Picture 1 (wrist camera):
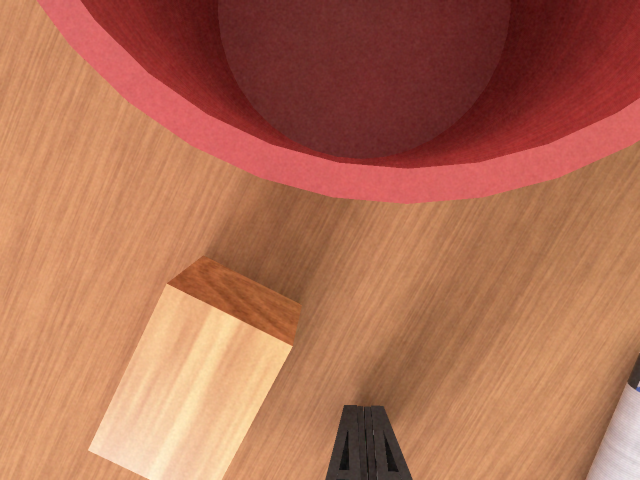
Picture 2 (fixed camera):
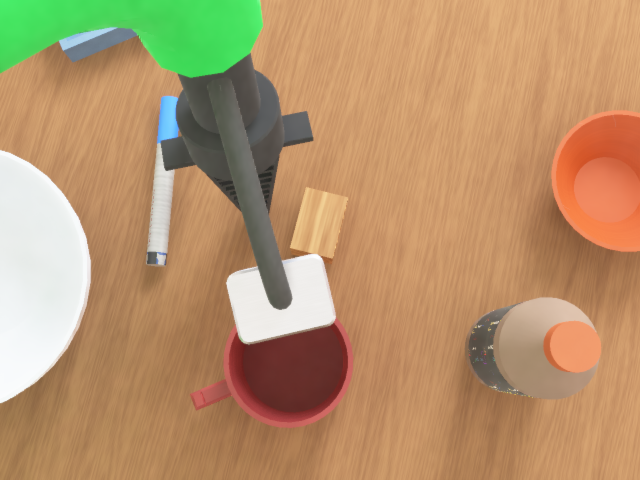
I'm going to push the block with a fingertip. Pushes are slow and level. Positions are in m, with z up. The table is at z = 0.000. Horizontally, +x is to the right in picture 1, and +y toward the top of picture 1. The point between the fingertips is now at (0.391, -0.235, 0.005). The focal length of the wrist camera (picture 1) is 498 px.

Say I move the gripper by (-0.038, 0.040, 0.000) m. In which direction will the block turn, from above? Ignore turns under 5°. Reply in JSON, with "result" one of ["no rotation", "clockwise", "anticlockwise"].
{"result": "anticlockwise"}

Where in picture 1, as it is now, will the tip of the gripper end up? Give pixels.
(238, 300)

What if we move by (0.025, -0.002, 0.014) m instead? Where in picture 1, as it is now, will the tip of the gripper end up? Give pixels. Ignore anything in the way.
(452, 459)
